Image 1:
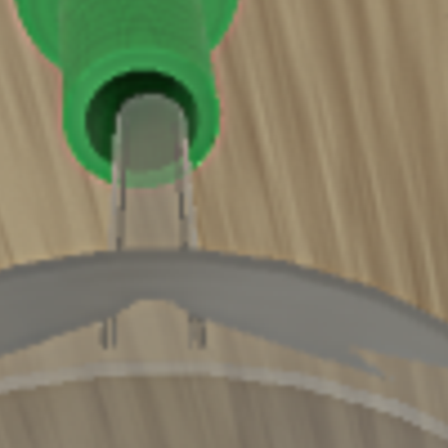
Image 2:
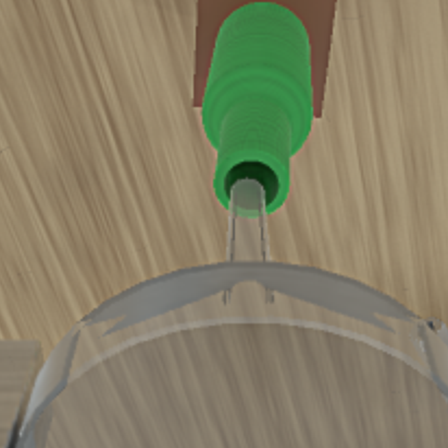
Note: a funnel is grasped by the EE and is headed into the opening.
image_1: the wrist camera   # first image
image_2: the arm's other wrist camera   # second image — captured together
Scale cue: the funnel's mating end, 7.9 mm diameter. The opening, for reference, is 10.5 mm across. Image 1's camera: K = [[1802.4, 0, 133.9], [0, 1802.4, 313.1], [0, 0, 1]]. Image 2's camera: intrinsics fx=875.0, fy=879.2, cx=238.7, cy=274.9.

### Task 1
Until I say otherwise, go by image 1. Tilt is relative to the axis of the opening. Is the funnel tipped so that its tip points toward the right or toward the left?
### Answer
Its tip points toward the right.

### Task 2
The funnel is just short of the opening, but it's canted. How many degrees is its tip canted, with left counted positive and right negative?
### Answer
-2.7°

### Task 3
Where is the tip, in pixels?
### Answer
(150, 125)

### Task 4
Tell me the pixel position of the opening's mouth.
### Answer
(142, 121)

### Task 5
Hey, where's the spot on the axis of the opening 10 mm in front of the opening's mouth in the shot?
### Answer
(147, 173)

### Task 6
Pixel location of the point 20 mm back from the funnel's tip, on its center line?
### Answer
(152, 238)

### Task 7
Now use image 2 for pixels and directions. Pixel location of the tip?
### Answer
(247, 193)

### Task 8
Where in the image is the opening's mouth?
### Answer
(251, 185)

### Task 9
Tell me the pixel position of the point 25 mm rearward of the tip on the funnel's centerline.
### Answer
(248, 265)

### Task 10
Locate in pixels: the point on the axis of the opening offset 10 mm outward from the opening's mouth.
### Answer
(249, 211)

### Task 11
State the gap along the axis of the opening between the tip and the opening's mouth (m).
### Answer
0.0020

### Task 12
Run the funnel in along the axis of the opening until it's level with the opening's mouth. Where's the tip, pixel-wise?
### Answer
(247, 188)

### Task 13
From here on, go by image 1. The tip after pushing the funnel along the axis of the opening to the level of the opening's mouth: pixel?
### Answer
(149, 115)

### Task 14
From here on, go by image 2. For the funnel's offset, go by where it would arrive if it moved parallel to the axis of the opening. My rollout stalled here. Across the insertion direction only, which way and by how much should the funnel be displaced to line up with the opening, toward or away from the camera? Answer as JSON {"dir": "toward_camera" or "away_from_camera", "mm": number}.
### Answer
{"dir": "toward_camera", "mm": 0.7}

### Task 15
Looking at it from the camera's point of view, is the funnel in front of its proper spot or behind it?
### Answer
behind
